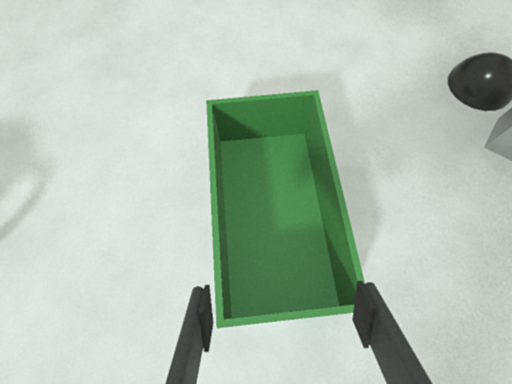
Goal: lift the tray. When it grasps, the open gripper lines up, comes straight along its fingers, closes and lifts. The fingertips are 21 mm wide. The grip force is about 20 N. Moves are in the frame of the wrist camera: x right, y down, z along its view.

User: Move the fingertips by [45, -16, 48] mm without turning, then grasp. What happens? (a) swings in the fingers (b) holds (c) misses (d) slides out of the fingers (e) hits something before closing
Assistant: b

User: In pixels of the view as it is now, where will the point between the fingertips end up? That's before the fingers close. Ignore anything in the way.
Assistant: [351, 244]

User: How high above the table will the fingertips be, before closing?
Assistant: 52 mm

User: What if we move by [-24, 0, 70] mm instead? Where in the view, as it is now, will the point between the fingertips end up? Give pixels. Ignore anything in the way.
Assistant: [237, 261]

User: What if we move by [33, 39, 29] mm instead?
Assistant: [340, 355]
